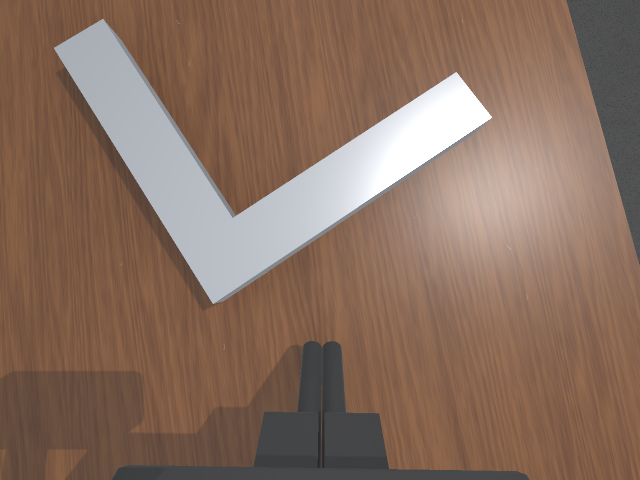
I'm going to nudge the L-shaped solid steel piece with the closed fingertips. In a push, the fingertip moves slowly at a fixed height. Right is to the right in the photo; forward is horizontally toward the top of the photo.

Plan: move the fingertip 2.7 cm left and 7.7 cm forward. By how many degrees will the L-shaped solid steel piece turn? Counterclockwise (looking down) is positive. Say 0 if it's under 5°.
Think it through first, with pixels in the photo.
The push goes from (322, 355) to (269, 200).
In the photo, it goes mostly up.
The center of mass is at (254, 165).
The push's line passes through the center of mass.
Pushing up, through the center of mass, slides it with almost no turn.
Answer: 0
